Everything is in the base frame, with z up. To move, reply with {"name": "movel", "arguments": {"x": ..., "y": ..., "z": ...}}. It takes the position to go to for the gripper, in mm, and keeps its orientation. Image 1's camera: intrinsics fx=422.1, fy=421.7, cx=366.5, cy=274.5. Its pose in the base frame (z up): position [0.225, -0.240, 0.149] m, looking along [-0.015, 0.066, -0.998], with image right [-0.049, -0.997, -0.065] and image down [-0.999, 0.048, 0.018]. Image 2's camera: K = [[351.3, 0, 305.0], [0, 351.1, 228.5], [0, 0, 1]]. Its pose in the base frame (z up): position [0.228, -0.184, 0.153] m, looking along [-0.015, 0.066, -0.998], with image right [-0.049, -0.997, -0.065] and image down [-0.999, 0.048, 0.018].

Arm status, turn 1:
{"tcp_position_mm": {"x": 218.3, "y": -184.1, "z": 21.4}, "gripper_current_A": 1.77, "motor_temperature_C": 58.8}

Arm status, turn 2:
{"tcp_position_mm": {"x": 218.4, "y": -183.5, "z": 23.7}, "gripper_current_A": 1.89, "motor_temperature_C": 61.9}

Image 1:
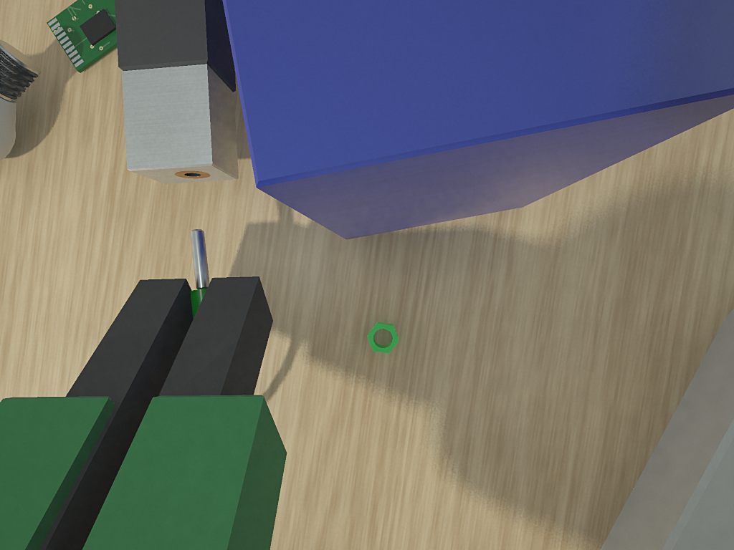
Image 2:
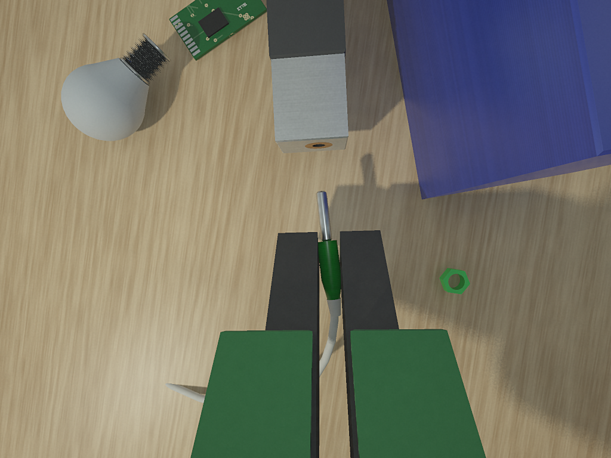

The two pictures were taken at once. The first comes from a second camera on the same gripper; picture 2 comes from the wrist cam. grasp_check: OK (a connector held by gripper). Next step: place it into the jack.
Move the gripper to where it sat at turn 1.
{"name": "movel", "arguments": {"x": 218.3, "y": -184.1, "z": 21.4}}
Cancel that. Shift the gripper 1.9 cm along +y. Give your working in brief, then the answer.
Now at {"x": 218.4, "y": -183.5, "z": 23.7}
Move by {"x": 0.0, "y": 19.0, "z": 0.0}
x: 218.4 + 0.0 = 218.4
y: -183.5 + 19.0 = -164.5
z: 23.7 + 0.0 = 23.7
So: {"name": "movel", "arguments": {"x": 218.4, "y": -164.5, "z": 23.7}}
